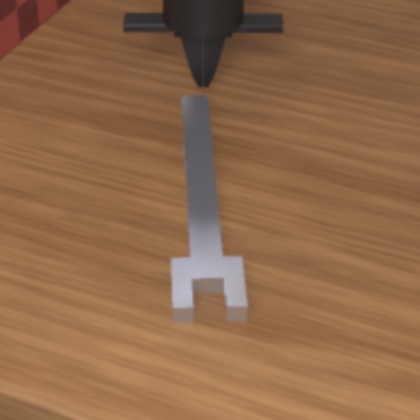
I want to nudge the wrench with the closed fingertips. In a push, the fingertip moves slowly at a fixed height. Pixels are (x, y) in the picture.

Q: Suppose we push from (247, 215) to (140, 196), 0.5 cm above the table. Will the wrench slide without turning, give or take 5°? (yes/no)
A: no
